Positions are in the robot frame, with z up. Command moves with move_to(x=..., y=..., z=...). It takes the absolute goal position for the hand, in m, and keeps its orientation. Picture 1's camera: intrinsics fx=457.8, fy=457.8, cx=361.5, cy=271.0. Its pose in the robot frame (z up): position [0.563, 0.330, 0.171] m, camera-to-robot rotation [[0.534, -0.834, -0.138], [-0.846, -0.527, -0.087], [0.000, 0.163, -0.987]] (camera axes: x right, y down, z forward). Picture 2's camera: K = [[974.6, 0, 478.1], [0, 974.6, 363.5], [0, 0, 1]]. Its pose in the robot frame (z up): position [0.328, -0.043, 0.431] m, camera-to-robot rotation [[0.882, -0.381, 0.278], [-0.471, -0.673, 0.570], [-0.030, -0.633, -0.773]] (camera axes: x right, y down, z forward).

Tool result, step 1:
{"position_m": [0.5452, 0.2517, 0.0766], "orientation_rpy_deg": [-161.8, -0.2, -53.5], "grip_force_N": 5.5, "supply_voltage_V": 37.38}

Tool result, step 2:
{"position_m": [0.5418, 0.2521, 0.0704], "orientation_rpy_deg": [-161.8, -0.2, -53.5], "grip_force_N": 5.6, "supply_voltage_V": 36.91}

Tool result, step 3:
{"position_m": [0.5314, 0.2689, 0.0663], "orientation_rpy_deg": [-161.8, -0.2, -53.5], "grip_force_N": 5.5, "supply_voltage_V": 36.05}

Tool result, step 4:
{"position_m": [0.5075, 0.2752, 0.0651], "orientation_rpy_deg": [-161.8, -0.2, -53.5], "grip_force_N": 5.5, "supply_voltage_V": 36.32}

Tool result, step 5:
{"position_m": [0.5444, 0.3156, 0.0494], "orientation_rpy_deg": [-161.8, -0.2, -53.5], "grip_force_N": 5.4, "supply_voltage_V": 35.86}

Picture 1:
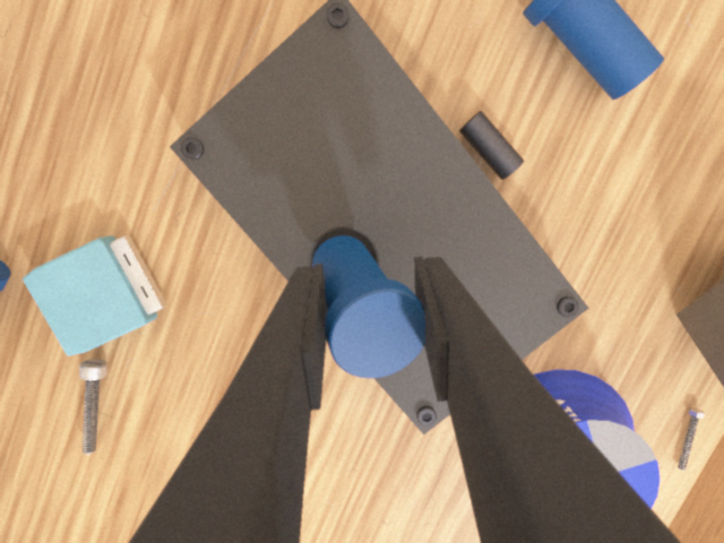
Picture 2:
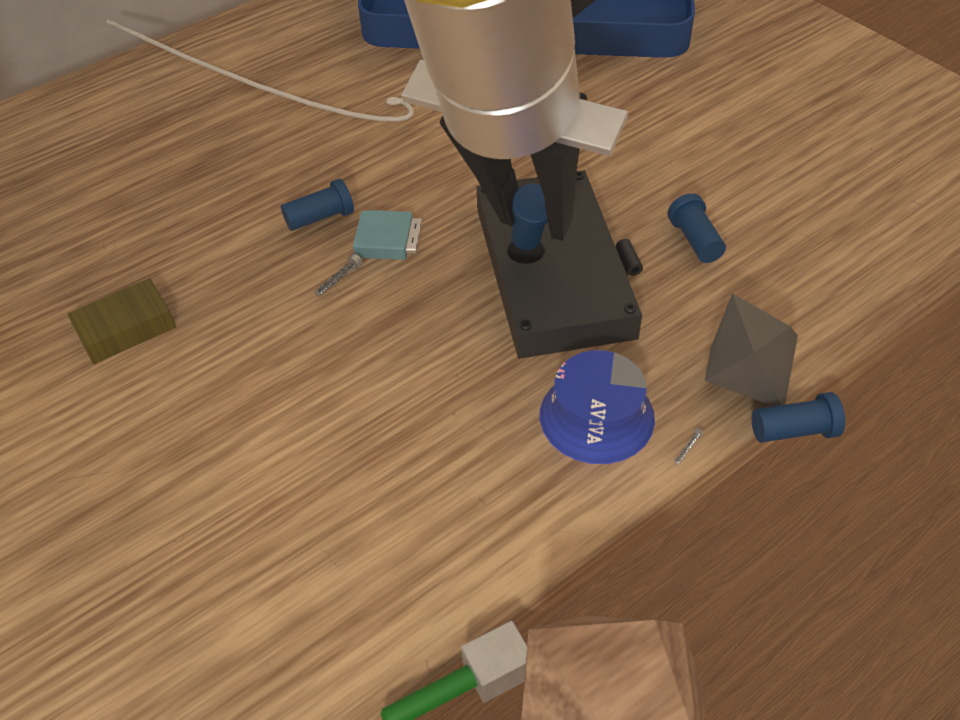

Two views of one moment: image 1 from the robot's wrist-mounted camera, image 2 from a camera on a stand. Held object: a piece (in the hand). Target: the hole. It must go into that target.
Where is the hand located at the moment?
[0.5444, 0.3156, 0.0494]

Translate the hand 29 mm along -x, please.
move_to(x=0.5154, y=0.3156, z=0.0494)

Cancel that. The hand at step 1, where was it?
[0.5452, 0.2517, 0.0766]

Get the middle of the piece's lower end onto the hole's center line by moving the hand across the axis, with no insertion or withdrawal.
move_to(x=0.5436, y=0.3146, z=0.0494)
